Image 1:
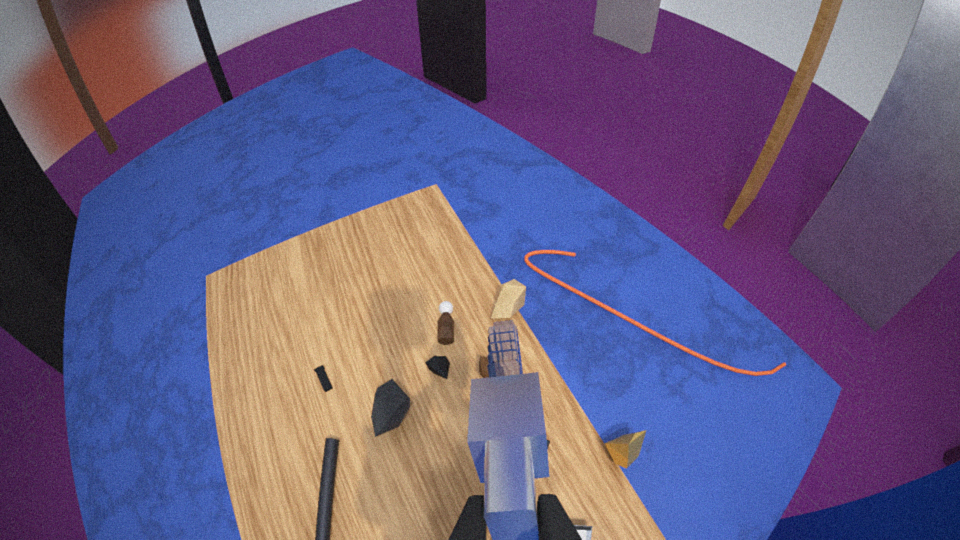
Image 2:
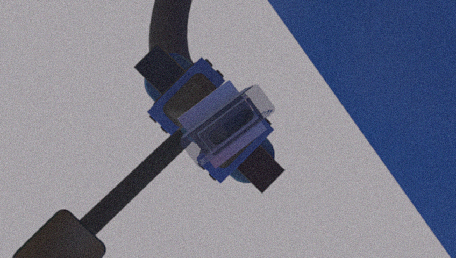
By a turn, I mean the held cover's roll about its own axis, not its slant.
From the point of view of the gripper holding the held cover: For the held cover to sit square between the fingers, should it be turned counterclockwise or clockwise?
Clockwise
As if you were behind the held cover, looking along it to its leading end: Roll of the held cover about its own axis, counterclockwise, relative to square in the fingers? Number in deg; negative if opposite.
8
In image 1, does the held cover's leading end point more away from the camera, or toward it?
Away
